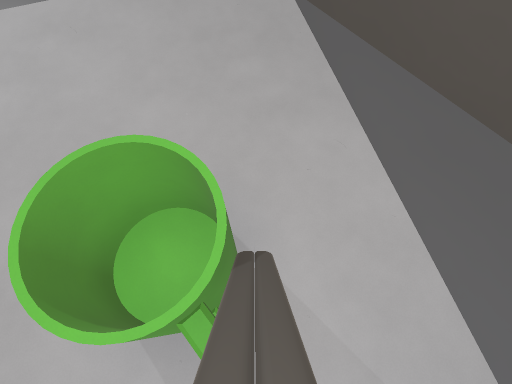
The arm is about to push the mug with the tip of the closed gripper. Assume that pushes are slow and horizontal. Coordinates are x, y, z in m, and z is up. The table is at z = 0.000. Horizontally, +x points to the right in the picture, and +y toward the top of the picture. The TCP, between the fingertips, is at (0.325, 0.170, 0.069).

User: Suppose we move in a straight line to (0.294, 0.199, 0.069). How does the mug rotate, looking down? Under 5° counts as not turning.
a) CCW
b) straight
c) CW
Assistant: a
